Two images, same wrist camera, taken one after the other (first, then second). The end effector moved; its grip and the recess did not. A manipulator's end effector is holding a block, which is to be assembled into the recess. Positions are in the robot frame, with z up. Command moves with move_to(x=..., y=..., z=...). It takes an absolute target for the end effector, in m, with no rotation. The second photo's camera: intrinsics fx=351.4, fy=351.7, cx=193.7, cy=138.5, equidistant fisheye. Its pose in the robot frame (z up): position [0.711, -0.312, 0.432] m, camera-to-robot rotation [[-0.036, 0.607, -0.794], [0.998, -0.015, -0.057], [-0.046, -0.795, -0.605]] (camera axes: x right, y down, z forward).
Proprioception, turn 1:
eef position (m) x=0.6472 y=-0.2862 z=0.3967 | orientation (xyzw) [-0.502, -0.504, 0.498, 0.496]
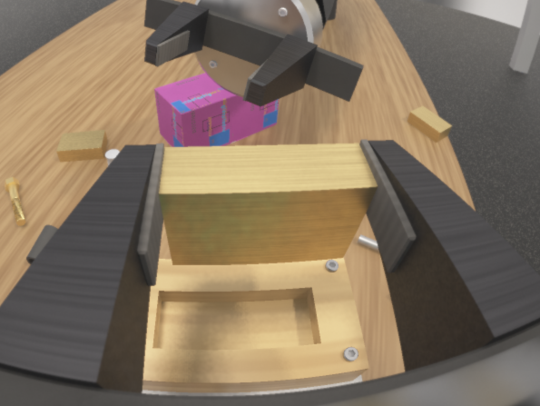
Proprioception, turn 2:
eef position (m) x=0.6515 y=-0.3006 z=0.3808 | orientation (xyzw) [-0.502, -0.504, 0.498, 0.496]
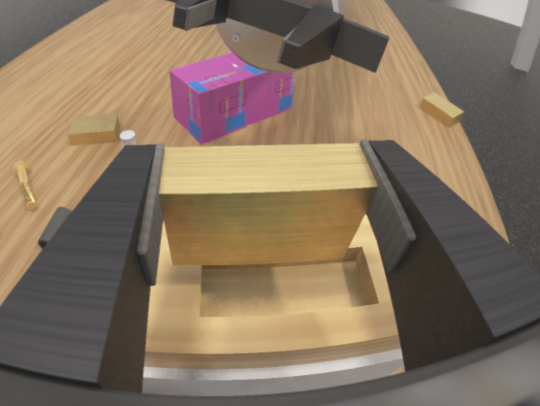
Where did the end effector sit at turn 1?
x=0.6472 y=-0.2862 z=0.3967

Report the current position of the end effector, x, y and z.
x=0.6515 y=-0.3006 z=0.3808
